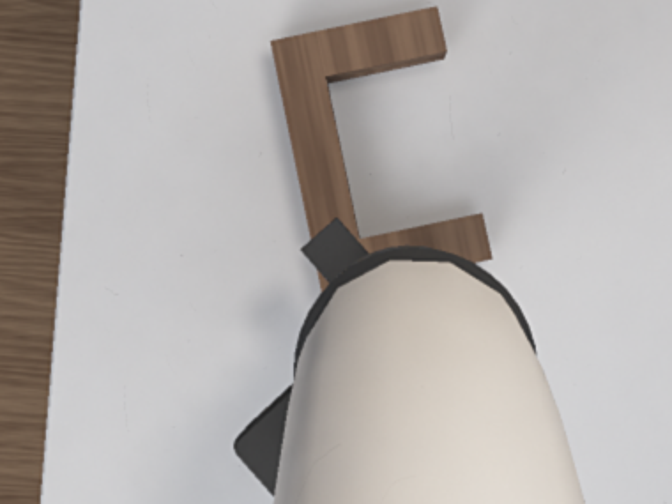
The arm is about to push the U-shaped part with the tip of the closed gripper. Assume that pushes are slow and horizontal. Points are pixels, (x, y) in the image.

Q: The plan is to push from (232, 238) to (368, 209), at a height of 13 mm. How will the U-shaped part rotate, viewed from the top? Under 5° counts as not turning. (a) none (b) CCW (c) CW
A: b
